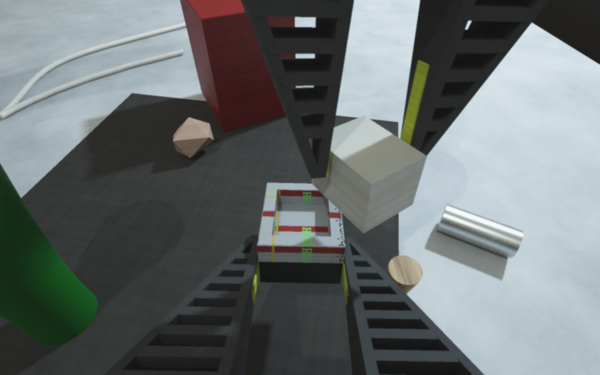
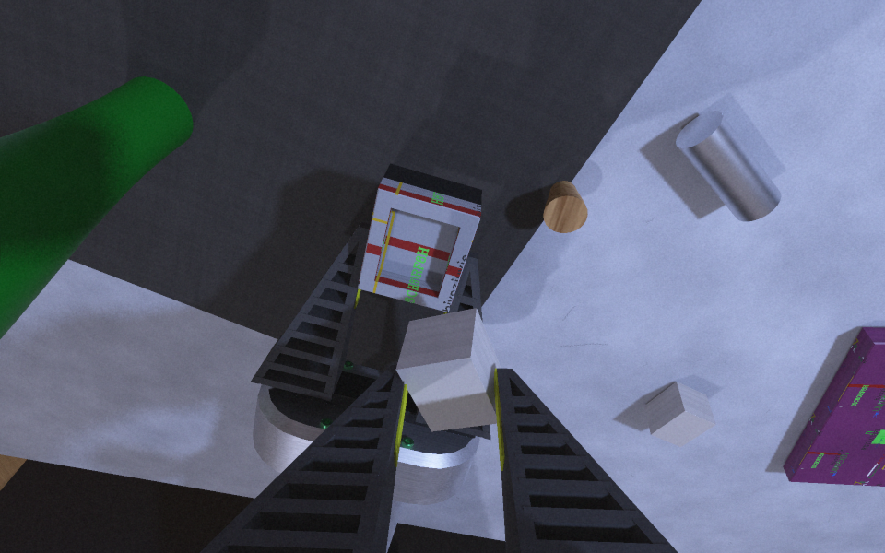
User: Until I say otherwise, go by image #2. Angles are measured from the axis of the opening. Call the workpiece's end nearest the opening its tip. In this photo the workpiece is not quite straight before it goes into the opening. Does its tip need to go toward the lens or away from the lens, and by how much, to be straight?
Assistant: Away from the lens, 5°
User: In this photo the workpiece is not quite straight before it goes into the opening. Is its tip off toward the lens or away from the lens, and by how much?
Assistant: Toward the lens, 5°
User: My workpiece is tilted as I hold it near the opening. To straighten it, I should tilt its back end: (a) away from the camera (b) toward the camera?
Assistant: b
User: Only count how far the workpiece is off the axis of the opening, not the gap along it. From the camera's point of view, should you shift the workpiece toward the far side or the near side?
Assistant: The near side
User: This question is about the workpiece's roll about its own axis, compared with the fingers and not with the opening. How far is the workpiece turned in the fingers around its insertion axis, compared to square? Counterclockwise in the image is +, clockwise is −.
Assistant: 21°
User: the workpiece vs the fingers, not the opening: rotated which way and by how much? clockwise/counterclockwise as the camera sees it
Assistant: counterclockwise, 21°
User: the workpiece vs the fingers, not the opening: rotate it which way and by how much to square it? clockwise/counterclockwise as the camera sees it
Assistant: clockwise, 21°
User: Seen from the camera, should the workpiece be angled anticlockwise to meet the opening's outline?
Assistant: No
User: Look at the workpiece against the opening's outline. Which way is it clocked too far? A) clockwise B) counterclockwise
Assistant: B
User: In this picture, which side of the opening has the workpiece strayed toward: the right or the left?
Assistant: It has strayed toward the right.
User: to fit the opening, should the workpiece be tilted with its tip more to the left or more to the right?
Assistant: left
